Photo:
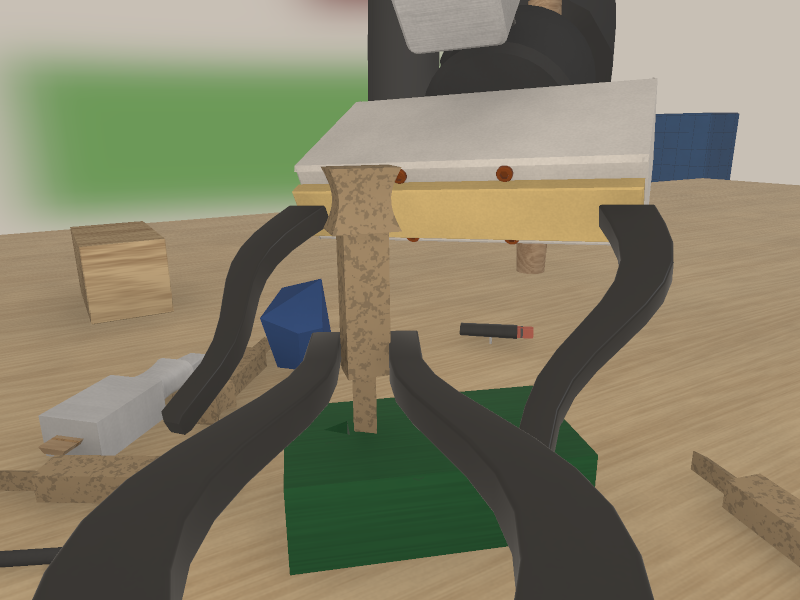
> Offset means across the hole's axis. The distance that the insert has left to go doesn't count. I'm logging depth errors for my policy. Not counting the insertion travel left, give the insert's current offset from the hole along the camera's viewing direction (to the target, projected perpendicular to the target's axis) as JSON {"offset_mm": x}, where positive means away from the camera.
{"offset_mm": -3}
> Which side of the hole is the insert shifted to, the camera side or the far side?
The camera side, 3 mm.
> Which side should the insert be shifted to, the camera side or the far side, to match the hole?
The far side, 3 mm.
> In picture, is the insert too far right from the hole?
Yes
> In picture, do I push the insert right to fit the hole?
No
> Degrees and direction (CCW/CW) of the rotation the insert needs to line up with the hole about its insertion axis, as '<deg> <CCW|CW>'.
7 CW
